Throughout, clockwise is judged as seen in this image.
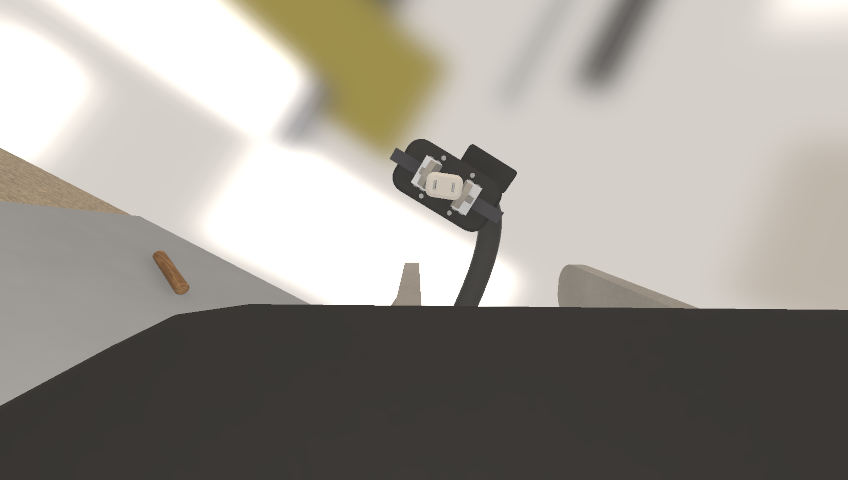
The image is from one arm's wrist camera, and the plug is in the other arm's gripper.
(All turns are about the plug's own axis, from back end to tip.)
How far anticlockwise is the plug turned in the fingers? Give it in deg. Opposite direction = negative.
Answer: 22

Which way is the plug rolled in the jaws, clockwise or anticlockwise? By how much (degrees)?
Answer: Anticlockwise, 22°
